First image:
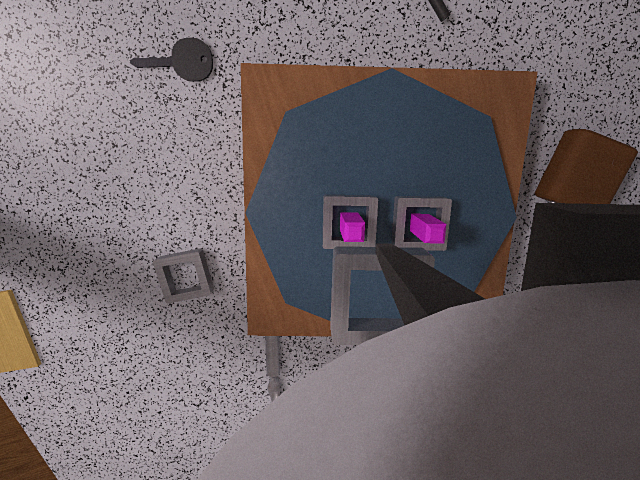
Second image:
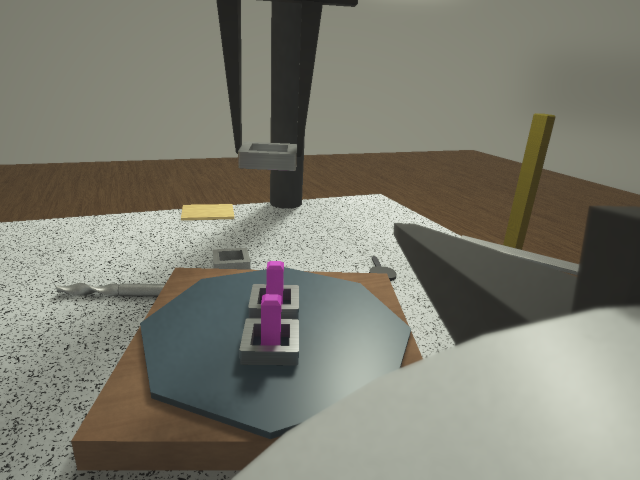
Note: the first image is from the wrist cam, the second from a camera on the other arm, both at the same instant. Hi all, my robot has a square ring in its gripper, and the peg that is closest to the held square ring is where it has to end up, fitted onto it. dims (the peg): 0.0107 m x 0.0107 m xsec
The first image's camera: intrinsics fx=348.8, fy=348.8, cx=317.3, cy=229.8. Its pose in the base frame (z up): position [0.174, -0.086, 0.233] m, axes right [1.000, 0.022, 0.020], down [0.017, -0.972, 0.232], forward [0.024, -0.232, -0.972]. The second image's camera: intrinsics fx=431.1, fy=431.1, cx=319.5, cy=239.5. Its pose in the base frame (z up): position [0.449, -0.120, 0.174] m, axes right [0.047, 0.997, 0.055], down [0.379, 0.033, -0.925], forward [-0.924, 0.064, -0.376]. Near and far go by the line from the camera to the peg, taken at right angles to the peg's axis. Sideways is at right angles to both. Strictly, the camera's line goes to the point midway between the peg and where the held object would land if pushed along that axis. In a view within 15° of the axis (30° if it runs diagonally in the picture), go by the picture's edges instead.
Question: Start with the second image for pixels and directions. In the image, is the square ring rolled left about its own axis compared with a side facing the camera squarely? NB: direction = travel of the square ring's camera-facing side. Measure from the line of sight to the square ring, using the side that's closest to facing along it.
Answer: Yes
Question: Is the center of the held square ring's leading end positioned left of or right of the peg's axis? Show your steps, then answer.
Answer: Leading end at (268, 163), peg at (275, 263)
Gap along the axis ≈ 64.2 mm
Pushed straight on, it lands at (267, 263)
Its miss has a component of 7.5 px left
Scale that way ≈ 1.57 px/mm
Offset = 7.5 / 1.57 = 4.8 mm
Answer: Left
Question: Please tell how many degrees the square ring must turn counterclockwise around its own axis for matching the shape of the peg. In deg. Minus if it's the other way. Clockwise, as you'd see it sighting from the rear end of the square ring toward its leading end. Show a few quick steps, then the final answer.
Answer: Across its leading end, its midline runs from (241, 162) to (296, 164)
Matched to the peg, that would run from (241, 162) to (296, 164)
So it's rolled about 0°
Answer: 0
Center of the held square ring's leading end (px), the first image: (376, 290)
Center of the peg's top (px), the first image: (355, 233)
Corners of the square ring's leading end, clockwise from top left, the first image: (333, 246), (425, 247), (417, 331), (330, 331)
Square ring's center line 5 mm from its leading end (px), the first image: (379, 296)
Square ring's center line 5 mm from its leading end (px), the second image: (269, 154)
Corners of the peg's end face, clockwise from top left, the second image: (270, 260), (280, 261), (280, 265), (269, 265)
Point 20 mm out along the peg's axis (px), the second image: (275, 234)
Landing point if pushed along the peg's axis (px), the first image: (354, 241)
